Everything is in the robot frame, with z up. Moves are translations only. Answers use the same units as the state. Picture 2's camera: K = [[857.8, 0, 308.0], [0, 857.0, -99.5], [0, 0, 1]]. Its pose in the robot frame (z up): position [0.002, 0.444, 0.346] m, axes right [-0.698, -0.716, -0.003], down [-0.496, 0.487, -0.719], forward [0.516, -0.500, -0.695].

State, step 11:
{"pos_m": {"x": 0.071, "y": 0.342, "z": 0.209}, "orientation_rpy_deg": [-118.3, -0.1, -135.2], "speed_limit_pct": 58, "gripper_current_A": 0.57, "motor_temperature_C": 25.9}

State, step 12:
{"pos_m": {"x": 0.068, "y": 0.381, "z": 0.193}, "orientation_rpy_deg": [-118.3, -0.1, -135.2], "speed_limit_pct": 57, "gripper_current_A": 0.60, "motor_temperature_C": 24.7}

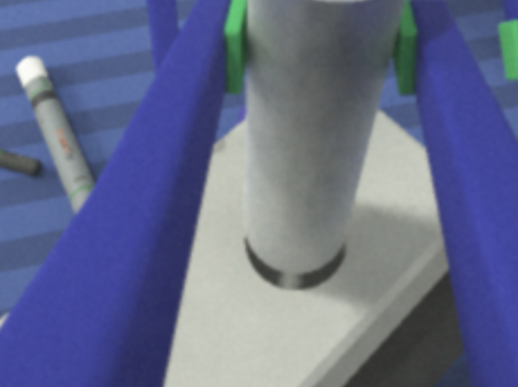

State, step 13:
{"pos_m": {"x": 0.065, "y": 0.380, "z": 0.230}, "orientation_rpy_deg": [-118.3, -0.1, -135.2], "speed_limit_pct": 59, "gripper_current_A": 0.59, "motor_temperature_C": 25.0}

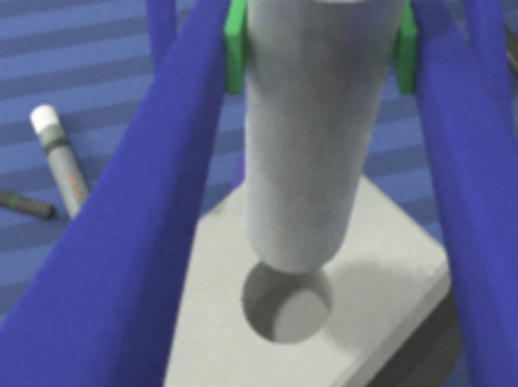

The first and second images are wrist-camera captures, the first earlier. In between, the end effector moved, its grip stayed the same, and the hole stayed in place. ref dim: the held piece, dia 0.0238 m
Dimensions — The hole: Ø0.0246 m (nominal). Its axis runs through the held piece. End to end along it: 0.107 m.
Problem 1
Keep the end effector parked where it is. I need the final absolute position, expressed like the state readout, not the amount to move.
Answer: {"x": 0.065, "y": 0.380, "z": 0.230}
